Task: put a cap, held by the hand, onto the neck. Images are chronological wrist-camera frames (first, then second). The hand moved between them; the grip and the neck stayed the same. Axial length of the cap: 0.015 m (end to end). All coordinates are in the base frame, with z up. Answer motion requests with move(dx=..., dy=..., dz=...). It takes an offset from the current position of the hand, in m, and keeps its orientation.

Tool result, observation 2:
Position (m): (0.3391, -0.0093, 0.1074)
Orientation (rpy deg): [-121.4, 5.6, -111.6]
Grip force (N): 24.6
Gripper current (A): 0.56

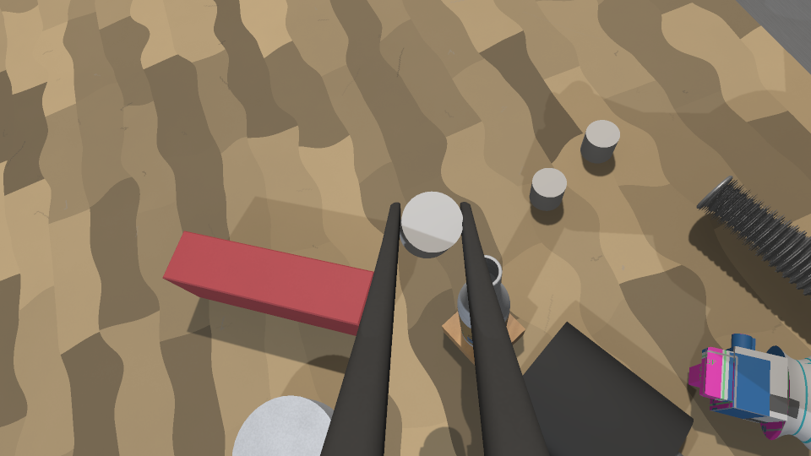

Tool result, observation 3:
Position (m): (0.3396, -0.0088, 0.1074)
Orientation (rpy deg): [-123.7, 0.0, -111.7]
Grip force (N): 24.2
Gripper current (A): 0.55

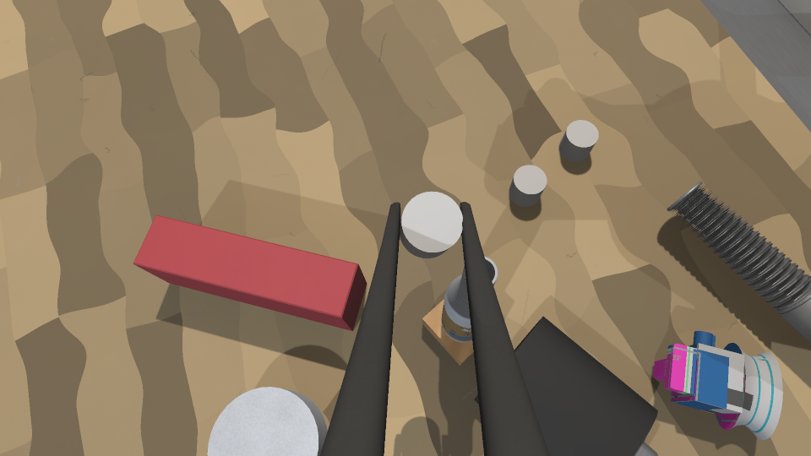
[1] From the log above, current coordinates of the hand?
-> (0.3396, -0.0088, 0.1074)
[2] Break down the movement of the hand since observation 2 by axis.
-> (0.0005, 0.0005, 0.0000)
